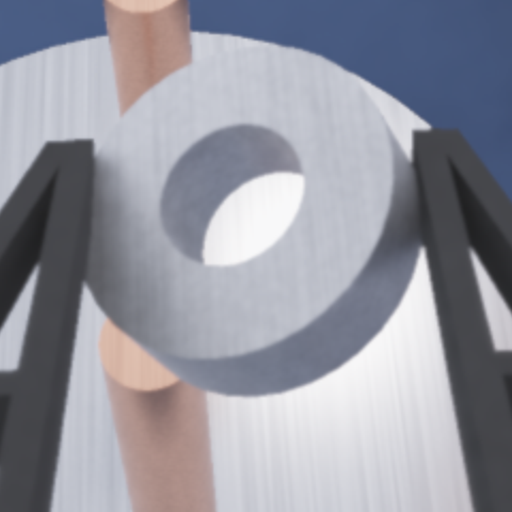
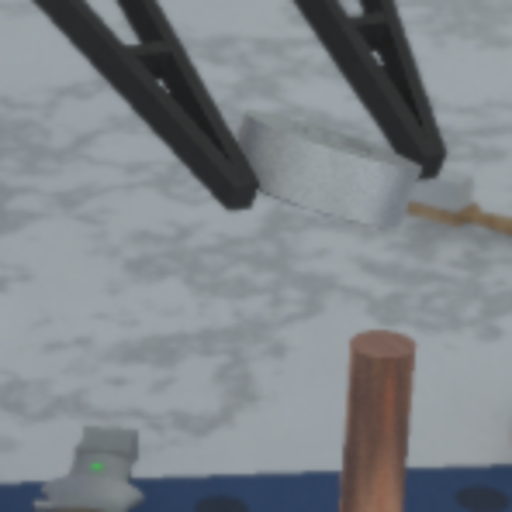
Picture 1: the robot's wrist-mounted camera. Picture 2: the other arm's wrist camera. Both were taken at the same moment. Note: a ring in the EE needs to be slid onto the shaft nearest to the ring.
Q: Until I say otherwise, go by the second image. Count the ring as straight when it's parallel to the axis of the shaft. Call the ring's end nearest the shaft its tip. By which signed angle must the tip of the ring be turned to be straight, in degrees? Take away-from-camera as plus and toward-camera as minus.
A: +13.4°
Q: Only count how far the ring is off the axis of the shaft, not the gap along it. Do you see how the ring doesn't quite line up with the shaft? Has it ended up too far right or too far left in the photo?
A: It's ended up too far left.
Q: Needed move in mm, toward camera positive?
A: -3 mm
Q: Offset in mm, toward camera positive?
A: 3 mm
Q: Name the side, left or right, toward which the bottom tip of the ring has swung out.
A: left
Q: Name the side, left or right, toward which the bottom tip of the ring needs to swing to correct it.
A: right
